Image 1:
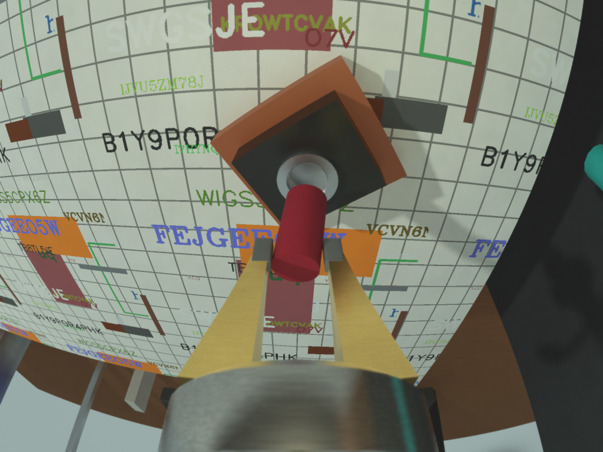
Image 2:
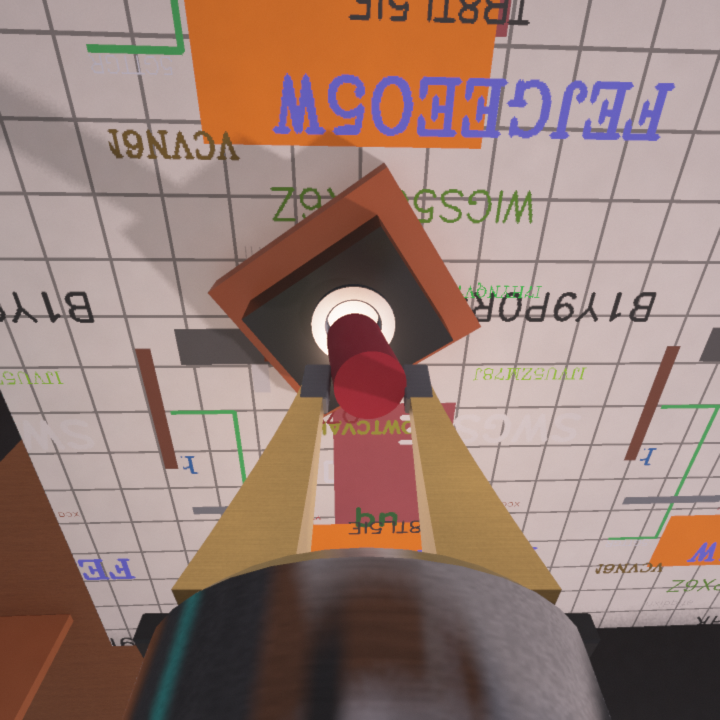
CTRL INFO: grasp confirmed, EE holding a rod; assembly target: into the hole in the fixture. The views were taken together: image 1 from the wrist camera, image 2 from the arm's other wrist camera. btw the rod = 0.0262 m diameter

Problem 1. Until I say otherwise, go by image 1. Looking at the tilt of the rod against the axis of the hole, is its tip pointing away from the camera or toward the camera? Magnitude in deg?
toward, 9°
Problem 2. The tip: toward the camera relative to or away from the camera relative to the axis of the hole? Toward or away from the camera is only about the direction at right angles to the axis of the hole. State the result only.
away
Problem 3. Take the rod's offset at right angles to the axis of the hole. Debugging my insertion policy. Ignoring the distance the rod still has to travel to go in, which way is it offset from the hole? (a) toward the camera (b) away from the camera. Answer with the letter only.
b
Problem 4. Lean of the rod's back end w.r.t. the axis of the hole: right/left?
left
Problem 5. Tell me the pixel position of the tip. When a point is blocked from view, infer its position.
(306, 200)
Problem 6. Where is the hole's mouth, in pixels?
(307, 181)
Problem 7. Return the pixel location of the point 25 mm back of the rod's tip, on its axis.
(301, 228)
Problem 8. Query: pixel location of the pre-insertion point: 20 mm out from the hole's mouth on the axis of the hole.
(306, 197)
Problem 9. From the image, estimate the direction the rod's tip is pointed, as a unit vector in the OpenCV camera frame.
[0.13, -0.74, 0.66]
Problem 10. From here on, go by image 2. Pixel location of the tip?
(354, 340)
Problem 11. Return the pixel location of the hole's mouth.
(353, 326)
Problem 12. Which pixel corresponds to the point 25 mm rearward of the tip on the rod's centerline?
(360, 358)
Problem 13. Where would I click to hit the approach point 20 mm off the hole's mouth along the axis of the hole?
(354, 344)
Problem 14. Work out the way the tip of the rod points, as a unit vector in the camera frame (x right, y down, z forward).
[-0.13, -0.33, 0.93]
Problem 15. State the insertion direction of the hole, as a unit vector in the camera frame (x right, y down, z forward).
[-0.05, -0.48, 0.88]
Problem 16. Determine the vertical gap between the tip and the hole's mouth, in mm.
19.8 mm
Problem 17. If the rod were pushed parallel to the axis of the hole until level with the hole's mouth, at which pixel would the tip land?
(353, 322)
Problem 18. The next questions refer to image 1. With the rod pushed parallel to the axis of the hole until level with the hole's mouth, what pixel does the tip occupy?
(307, 184)
